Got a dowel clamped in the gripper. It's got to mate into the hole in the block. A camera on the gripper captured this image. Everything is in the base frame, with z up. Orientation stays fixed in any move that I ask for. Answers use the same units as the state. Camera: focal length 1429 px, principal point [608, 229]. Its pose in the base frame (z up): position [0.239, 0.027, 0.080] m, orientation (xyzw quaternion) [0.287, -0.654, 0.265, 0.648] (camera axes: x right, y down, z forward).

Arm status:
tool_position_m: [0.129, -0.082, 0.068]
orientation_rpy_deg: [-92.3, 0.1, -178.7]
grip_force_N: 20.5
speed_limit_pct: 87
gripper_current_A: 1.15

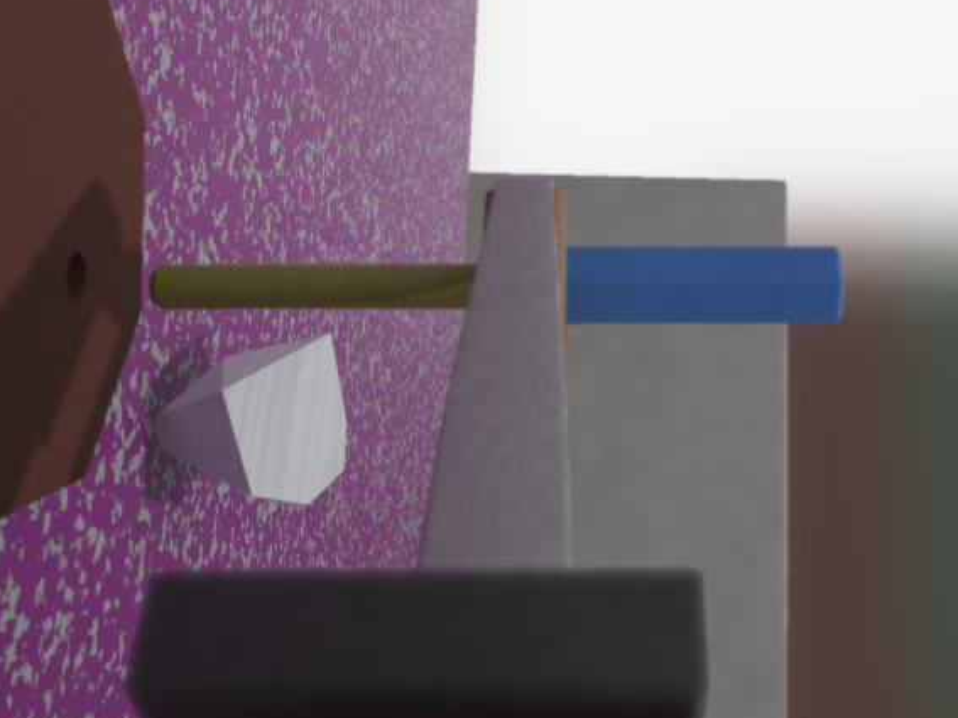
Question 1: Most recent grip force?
20.5 N
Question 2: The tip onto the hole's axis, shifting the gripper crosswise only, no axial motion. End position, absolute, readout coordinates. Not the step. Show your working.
Now at [0.129, -0.082, 0.068]
Move by [0.001, 0.000, 0.000]
x: 0.129 + 0.001 = 0.130
y: -0.082 + 0.000 = -0.082
z: 0.068 + 0.000 = 0.068
Answer: [0.130, -0.082, 0.068]
